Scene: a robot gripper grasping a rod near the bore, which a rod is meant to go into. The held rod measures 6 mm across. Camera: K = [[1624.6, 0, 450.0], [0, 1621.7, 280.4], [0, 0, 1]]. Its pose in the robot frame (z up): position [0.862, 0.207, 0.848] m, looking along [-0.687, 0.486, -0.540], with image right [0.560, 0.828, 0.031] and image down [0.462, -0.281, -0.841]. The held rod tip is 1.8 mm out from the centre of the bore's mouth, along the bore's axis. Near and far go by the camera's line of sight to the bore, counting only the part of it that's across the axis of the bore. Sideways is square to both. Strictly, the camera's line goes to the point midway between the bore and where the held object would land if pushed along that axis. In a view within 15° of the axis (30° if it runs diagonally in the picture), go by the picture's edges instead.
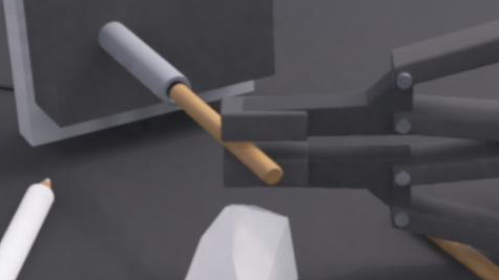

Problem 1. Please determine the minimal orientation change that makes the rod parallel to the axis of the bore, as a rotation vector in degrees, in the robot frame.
[0, 0, 0]
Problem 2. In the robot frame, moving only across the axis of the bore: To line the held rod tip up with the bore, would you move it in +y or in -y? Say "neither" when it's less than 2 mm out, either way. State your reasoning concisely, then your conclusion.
Move down in the image ≈ 0.0 mm, along [0.00, -0.76, -0.65]
Move away from the camera ≈ 0.5 mm, along [0.00, 0.65, -0.76]
y: 0.0 × -0.76 + 0.5 × 0.65 = 0.3 mm
Answer: neither
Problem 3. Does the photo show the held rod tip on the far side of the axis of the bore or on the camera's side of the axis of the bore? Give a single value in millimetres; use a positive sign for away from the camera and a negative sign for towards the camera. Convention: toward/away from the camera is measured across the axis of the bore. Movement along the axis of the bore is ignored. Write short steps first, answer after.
Tip at [177, 92], bore at [176, 91]
Gap along the axis ≈ 1.8 mm
Pushed straight in, it lands at [175, 90]
Its miss has a component of 1.4 px towards the camera
Scale that way ≈ 2.57 px/mm
Offset = 1.4 / 2.57 = 0.5 mm
Answer: -0.5
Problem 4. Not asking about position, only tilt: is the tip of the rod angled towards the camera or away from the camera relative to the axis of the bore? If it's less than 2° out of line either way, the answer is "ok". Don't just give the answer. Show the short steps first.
Tip at [177, 92]
50 mm back along its center line: [250, 155]
If it were straight, that would be at [251, 155]
The difference has a component of 0.3 px towards the camera
At about 2.61 px/mm, that's 0.3 / 2.61 = 0.1 mm
Its rear end leans asin(0.1 / 50) = 0° that way
Answer: ok
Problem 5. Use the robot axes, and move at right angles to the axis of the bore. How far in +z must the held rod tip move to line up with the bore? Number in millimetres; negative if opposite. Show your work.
Move down in the image ≈ 0.0 mm, along [0.00, -0.76, -0.65]
Move away from the camera ≈ 0.5 mm, along [0.00, 0.65, -0.76]
z: 0.0 × -0.65 + 0.5 × -0.76 = -0.4 mm
Answer: -0.4
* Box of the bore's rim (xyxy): [166, 80, 186, 101]
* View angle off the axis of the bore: 35°
